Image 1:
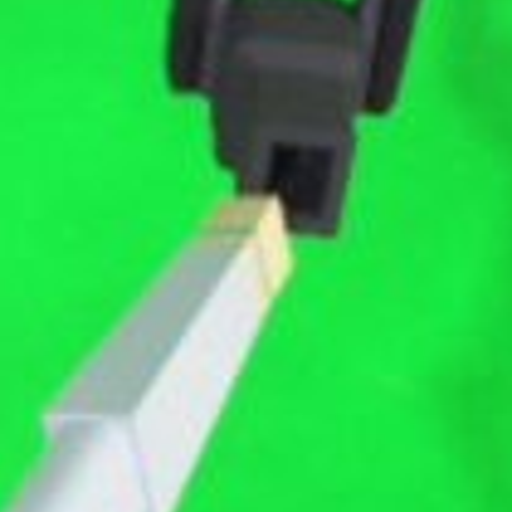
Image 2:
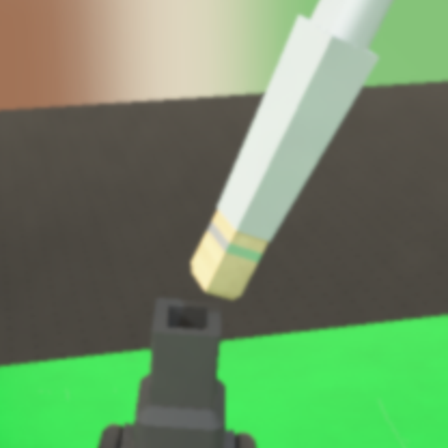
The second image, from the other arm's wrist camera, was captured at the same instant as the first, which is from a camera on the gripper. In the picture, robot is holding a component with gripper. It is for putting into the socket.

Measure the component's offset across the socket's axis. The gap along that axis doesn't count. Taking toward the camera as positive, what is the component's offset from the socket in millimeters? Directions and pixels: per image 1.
-2 mm
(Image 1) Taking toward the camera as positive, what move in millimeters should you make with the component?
2 mm
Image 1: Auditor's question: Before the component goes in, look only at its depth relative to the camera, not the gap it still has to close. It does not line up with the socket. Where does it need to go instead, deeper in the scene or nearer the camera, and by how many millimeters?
Nearer the camera, 2 mm
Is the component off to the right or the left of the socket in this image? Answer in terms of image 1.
The left
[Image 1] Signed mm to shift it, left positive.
-3 mm
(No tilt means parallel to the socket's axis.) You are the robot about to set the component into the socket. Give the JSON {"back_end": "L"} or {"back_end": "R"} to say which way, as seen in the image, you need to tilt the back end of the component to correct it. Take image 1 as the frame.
{"back_end": "R"}
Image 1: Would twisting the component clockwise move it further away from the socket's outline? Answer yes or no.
No
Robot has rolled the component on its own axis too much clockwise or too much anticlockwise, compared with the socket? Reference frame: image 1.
anticlockwise
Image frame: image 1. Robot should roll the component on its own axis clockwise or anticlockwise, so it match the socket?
clockwise
